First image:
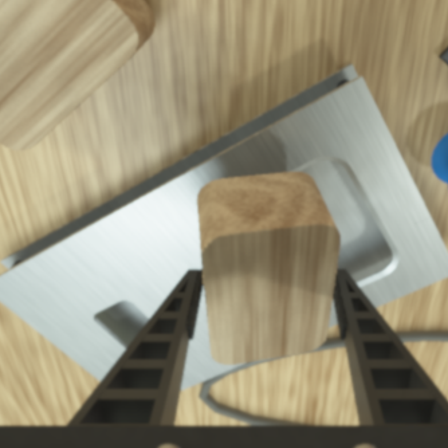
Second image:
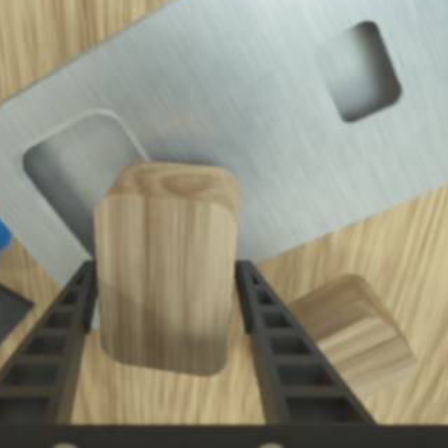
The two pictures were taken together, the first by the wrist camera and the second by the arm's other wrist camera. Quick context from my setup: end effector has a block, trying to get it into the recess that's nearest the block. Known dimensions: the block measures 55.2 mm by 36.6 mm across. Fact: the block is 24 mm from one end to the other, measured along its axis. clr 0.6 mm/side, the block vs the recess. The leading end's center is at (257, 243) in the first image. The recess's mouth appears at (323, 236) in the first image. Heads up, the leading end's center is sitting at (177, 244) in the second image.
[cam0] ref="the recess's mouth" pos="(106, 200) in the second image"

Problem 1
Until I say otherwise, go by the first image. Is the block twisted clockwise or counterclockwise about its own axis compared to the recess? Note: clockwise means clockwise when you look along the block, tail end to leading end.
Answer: Clockwise
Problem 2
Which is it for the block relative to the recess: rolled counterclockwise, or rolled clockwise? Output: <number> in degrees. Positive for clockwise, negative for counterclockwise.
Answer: 30
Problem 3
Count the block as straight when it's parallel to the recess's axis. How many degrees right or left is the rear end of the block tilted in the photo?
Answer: 7° right.
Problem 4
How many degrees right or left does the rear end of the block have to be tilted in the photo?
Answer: 7° left.
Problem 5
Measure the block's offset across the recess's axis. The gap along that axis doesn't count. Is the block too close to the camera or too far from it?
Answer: Too close
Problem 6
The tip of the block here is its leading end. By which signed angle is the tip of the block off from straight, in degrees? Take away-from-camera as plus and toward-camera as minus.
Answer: -6°
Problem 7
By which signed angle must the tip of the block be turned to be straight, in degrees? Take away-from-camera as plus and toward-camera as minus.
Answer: +6°
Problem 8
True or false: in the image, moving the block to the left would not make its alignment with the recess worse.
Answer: False
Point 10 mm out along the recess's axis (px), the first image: (328, 254)
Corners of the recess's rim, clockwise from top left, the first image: (238, 204), (336, 153), (400, 265), (312, 303)
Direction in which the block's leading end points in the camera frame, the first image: [-0.18, -0.54, 0.82]
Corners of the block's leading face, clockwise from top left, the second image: (119, 158), (241, 168), (230, 322), (123, 307)
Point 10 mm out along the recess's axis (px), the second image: (101, 217)
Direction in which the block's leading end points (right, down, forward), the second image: [0.18, -0.33, 0.93]
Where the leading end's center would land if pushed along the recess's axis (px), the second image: (177, 221)
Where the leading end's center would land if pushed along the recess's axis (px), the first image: (257, 220)
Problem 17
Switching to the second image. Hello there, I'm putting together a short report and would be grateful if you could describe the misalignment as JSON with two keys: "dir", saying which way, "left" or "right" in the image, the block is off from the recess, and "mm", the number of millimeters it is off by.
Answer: {"dir": "right", "mm": 25.1}
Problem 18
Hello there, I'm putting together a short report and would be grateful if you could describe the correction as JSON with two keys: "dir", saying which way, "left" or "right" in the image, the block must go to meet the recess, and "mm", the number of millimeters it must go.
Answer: {"dir": "left", "mm": 25.1}
